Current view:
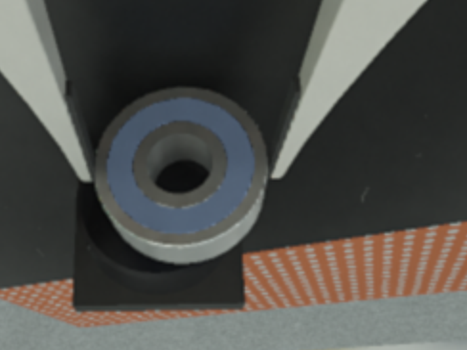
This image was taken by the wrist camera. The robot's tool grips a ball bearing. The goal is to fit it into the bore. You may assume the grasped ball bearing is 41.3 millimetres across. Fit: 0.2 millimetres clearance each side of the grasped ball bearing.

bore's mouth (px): (156, 201)
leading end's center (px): (183, 186)
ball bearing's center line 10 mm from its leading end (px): (180, 170)
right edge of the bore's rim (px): (231, 199)
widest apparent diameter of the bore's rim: 151 px
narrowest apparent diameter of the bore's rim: 136 px
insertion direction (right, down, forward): [0.00, 0.31, 0.95]
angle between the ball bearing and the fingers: 6 deg
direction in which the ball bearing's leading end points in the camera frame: [0.09, 0.25, 0.96]
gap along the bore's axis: 7.6 mm
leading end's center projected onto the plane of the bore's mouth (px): (183, 199)
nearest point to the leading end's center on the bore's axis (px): (155, 188)
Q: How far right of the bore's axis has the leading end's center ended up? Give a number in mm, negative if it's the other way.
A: 7.5
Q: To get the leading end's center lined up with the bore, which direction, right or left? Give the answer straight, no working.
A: left
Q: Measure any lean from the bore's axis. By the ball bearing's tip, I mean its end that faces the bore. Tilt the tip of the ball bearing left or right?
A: Left
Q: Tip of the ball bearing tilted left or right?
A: Right
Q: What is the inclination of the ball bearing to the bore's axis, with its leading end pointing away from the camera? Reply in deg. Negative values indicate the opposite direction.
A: 3
